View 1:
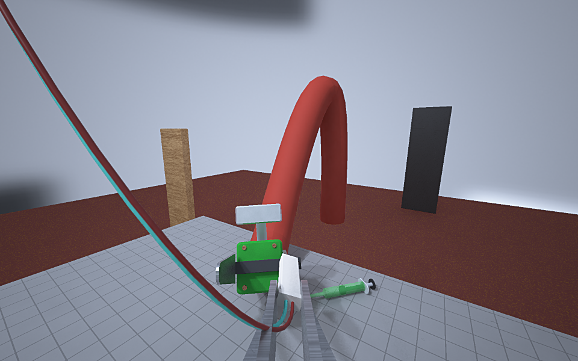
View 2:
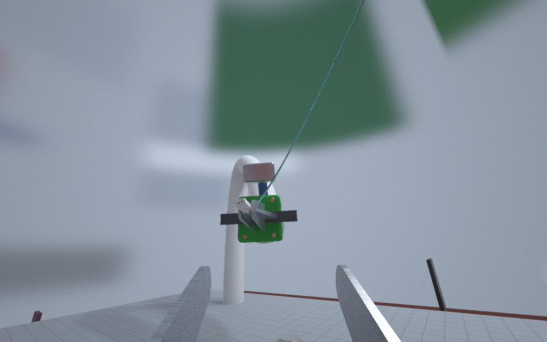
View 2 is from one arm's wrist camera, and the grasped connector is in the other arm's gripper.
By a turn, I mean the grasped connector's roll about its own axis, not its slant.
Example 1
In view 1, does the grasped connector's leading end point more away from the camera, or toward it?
away
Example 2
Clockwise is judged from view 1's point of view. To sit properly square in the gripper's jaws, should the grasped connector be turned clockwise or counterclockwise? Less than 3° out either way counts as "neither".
counterclockwise
